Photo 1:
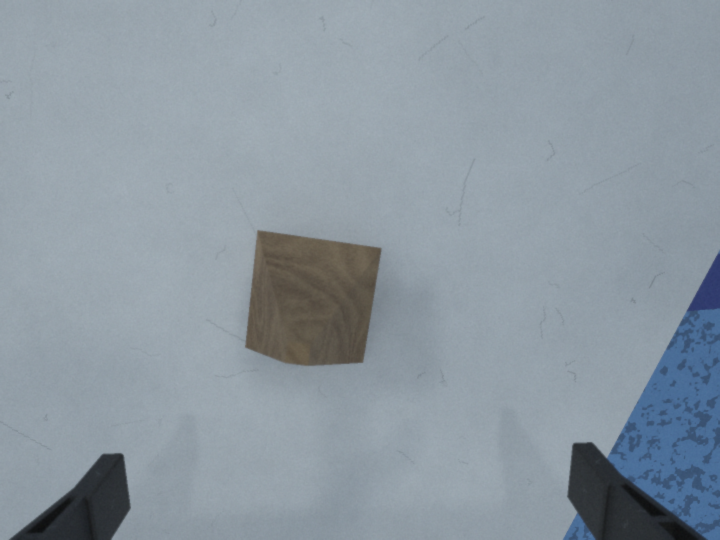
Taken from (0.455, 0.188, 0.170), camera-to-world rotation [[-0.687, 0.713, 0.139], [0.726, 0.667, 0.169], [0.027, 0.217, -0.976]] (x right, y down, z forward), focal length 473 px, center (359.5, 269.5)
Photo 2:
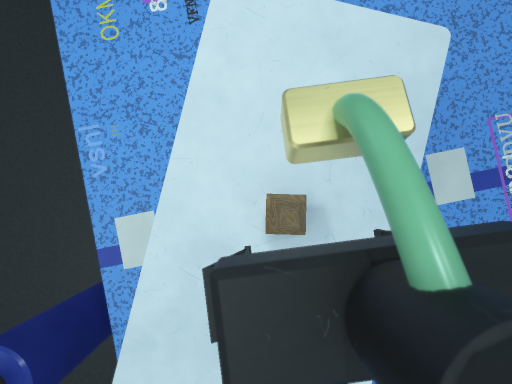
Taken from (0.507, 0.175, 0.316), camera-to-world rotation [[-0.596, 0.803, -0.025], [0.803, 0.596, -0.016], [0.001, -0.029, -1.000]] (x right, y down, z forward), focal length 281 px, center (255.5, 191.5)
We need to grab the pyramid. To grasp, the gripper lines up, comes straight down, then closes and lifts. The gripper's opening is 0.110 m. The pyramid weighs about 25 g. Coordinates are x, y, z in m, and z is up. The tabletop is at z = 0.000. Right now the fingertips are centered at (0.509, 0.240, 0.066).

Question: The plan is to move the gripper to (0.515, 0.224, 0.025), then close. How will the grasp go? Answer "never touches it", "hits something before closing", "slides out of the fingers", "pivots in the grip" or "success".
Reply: slides out of the fingers
